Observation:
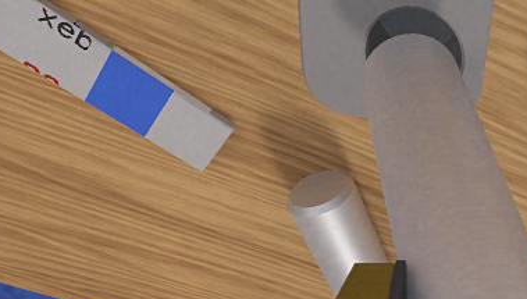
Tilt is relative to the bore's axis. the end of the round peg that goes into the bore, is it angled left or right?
left
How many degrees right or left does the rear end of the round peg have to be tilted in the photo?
12° left.
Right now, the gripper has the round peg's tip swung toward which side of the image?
Left
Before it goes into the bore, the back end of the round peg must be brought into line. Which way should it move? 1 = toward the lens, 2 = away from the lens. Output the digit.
2
